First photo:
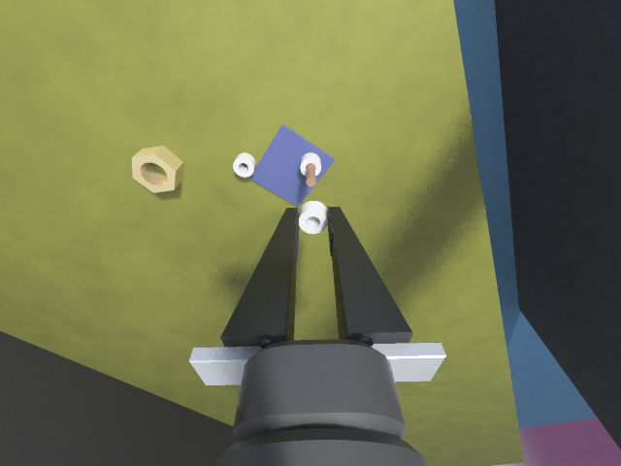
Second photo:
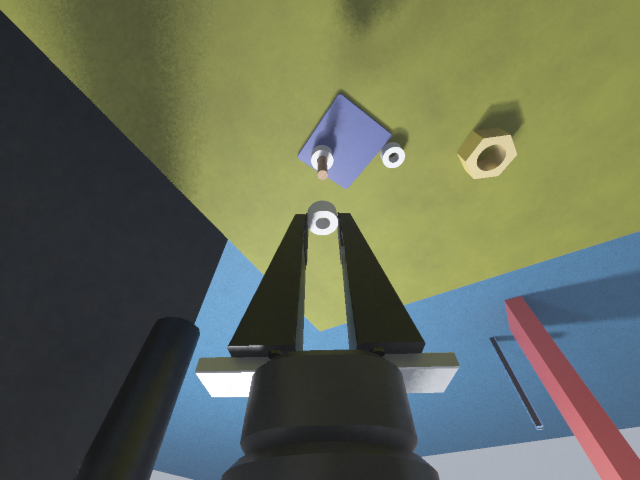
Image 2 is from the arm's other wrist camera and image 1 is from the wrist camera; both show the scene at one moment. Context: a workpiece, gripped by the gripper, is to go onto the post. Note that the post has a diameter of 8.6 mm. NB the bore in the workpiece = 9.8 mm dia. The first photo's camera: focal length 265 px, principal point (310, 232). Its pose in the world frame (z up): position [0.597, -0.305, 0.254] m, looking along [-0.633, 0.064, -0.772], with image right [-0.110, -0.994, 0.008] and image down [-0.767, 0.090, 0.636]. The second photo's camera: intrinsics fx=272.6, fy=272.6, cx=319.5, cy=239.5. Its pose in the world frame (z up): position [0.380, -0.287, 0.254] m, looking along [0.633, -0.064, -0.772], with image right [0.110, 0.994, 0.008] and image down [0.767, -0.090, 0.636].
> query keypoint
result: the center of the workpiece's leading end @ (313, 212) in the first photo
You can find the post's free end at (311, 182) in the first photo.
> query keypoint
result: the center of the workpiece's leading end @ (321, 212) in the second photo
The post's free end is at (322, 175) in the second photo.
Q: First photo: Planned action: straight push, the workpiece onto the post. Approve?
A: No. Swing the workpiece's rear end 2° to the right, pivoting on its leading end. Shift the workpiece 1.4 mm to the left and 3.3 mm further from the camera. Then slide it straight on.
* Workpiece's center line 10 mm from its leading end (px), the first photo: (313, 220)
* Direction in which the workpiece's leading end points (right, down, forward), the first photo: [0.03, -0.62, 0.79]
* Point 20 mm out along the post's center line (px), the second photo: (323, 186)
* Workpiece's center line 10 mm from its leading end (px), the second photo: (322, 221)
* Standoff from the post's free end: 51.1 mm
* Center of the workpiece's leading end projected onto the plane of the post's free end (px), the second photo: (321, 178)
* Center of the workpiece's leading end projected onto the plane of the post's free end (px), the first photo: (312, 178)
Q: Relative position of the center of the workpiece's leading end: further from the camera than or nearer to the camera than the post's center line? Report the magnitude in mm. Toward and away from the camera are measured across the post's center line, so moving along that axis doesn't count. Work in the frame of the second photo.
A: Further, 3.3 mm
